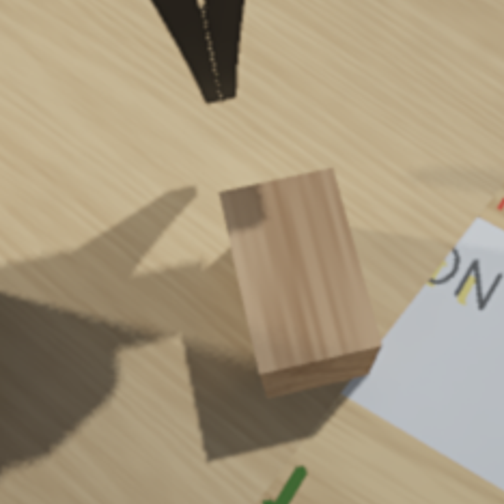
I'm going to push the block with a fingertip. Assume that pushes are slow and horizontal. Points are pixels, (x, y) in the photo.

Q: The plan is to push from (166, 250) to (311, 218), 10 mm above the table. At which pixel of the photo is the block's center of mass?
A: (298, 289)

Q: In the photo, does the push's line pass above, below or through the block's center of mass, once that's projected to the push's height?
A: Above it

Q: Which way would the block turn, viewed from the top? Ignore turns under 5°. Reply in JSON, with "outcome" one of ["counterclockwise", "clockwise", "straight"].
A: {"outcome": "clockwise"}
